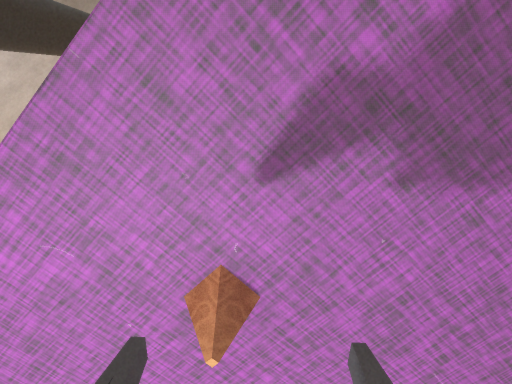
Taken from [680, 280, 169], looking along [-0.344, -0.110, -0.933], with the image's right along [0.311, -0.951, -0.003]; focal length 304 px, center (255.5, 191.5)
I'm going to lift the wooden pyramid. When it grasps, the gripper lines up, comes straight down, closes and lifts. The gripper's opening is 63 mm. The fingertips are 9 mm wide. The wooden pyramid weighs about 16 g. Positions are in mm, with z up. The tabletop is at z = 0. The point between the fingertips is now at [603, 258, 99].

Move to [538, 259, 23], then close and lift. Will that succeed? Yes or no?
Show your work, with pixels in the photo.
Open fingertips: [165, 319] and [267, 322]
Their height above the table: 23 mm
Way in: clear.
The fingers overlap it by 28 mm from their tips.
Width at the pads: 31 mm
Once gripped, the pads press on it about 25° from head-on.
Weight: about 16 g
Center of mass: [219, 312], 1 mm horizontally from the middle of where it's gripped
The pads can hold that.
Answer: Yes

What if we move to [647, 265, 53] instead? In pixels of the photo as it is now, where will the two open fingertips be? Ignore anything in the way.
[188, 167] and [346, 172]

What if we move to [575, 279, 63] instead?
[113, 313] and [255, 317]

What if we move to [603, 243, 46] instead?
[213, 262] and [345, 266]

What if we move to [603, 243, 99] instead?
[191, 358] and [390, 363]

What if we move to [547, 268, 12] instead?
[159, 292] and [258, 295]

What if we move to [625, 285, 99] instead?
[61, 266] and [290, 273]
